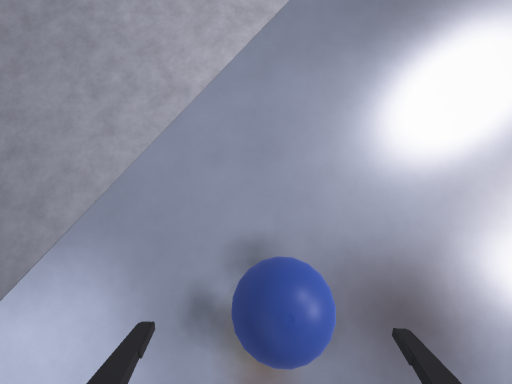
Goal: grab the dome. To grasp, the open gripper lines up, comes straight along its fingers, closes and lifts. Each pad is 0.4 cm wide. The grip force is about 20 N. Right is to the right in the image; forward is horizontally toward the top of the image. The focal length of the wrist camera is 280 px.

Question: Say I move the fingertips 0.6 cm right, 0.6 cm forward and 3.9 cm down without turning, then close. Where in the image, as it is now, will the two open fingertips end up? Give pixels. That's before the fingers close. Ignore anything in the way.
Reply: [190, 298] and [369, 303]

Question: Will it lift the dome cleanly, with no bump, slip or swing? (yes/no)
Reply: no

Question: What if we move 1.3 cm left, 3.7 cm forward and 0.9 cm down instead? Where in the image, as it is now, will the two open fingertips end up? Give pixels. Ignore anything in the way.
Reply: [141, 240] and [349, 246]

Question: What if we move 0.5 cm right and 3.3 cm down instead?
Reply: [185, 310] and [372, 315]

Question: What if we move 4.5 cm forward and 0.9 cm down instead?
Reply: [168, 223] and [373, 228]

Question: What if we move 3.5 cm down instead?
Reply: [176, 310] and [361, 315]

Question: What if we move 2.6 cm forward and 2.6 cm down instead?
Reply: [175, 262] and [363, 267]

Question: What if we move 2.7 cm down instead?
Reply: [172, 312] and [367, 318]
